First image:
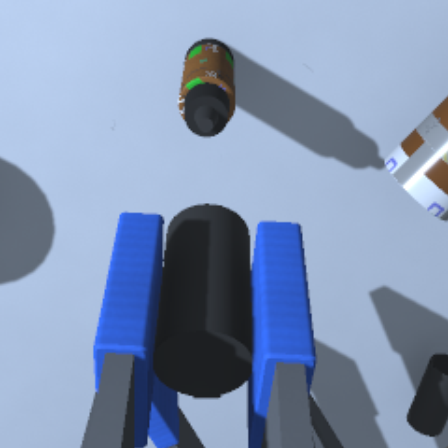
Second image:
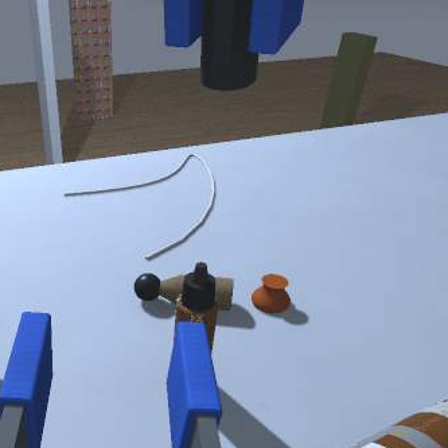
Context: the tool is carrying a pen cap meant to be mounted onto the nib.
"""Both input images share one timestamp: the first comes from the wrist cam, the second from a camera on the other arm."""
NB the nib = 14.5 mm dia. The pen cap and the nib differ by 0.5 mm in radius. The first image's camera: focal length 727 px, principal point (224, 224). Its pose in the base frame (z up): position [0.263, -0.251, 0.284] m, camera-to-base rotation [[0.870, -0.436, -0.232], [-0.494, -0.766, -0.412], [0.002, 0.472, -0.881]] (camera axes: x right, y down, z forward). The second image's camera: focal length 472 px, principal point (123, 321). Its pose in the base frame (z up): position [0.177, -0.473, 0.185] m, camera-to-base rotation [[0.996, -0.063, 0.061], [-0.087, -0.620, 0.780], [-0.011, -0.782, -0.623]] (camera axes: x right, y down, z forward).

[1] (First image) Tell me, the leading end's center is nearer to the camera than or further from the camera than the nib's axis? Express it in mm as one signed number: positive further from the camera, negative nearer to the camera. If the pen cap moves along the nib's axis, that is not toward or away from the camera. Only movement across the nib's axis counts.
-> -1
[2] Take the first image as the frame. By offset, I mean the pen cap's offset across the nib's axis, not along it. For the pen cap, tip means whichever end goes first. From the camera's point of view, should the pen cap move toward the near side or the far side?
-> Toward the far side.
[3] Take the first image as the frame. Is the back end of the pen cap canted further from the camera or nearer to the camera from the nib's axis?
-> Further
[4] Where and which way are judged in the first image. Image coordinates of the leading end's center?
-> (208, 235)
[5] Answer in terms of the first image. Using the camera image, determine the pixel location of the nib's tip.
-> (205, 125)
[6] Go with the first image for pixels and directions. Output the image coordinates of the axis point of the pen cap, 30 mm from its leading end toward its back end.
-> (203, 345)
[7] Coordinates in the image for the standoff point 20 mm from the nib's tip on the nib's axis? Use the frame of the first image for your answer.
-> (204, 151)
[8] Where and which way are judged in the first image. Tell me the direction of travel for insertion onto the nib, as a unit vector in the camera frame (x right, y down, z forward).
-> [0.00, -0.47, 0.88]
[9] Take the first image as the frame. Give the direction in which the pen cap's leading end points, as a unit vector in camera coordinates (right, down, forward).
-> [0.01, -0.63, 0.78]
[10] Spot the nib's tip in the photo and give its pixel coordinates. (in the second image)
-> (201, 264)
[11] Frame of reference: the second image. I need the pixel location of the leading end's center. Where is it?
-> (228, 79)
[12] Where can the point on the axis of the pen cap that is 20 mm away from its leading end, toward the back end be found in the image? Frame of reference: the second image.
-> (232, 5)
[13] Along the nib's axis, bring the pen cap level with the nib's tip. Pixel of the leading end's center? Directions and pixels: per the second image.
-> (206, 264)
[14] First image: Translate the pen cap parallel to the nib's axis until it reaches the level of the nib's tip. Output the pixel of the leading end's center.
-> (212, 122)
